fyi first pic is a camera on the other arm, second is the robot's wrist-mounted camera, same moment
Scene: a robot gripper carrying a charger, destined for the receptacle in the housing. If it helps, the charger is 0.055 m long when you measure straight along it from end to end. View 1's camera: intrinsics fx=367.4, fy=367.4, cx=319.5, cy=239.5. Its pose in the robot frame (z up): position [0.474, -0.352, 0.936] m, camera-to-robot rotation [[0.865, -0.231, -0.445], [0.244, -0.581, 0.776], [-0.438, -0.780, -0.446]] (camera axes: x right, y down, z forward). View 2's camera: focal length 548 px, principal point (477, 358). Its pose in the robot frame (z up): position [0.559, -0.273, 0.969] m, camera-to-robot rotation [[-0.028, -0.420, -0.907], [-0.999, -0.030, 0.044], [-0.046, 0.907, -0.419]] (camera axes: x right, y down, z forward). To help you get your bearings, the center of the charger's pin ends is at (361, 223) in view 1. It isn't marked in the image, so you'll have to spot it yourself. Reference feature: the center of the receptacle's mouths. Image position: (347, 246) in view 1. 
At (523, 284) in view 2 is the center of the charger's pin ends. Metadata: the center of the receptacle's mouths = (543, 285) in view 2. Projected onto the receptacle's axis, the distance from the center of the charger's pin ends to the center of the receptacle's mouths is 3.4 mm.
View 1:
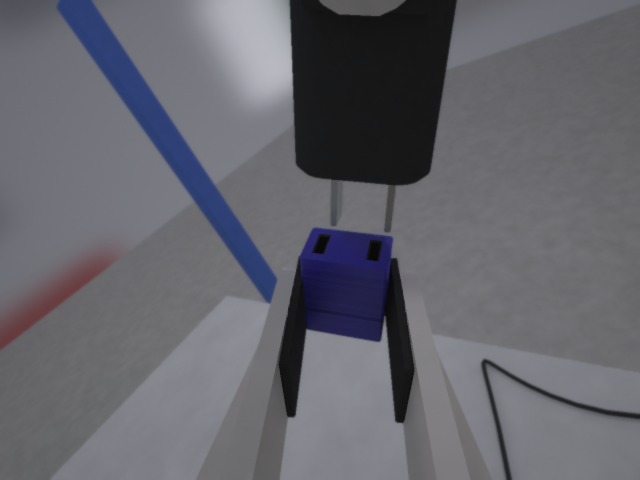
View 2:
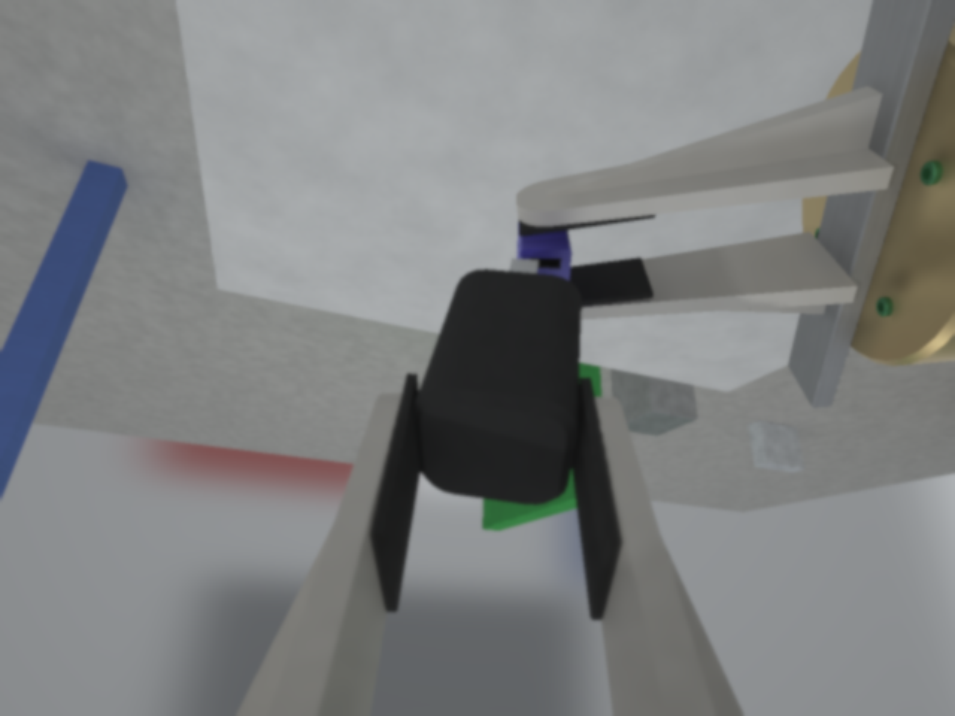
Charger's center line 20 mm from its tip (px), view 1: (367, 141)
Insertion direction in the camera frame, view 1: [0.03, 0.80, 0.60]
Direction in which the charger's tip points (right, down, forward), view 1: [0.00, 0.86, 0.51]
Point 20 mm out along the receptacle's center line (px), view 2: (547, 333)
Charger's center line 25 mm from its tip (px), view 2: (511, 346)
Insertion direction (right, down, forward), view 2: [0.04, -0.64, 0.76]
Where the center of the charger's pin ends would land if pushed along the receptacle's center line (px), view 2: (523, 276)
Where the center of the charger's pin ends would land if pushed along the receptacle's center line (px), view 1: (361, 235)
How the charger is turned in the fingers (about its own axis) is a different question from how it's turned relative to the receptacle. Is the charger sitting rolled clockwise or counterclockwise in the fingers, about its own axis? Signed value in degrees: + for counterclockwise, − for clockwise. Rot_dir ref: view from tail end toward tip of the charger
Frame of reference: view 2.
-1
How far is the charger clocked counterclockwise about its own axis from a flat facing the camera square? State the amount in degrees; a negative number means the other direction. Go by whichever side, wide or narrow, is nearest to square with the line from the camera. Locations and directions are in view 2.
6
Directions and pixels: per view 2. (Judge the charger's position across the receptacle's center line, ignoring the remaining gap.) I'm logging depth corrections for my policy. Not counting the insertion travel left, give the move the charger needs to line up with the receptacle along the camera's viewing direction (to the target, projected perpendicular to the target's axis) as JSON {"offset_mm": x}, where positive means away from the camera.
{"offset_mm": 3.1}
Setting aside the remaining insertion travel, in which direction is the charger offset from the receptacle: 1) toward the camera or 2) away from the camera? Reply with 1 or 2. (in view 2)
1
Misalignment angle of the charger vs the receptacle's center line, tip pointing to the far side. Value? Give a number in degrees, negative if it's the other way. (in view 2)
1
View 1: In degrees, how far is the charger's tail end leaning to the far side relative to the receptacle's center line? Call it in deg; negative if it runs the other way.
7
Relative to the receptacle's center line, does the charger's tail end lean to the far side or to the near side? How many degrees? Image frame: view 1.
7° to the far side
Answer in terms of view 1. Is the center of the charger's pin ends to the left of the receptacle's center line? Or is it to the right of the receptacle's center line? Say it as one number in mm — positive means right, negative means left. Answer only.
3.2
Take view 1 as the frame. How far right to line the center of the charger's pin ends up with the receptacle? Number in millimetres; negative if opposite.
-3.2
